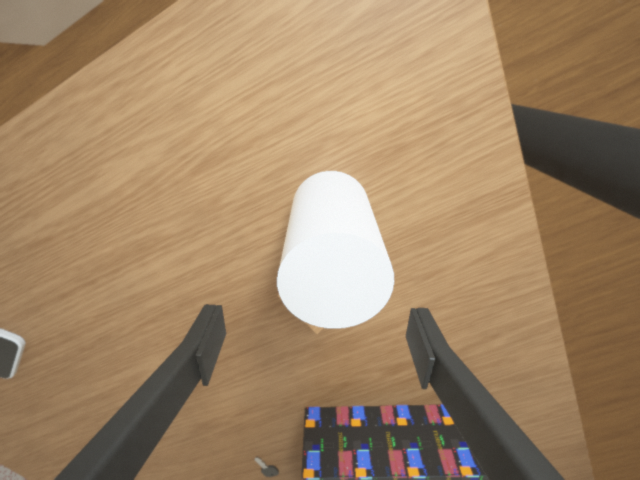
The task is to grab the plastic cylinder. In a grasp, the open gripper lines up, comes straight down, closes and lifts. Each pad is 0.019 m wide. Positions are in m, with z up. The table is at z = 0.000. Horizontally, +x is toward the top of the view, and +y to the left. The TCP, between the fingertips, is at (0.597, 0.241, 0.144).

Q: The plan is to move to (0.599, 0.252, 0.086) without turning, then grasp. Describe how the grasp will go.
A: A finger hits the plastic cylinder on the way in.

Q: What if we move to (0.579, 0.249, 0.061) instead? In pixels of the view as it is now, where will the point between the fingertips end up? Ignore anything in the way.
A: (306, 263)

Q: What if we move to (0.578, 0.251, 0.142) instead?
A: (297, 345)

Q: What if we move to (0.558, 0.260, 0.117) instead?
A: (287, 339)

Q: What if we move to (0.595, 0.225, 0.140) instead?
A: (347, 318)
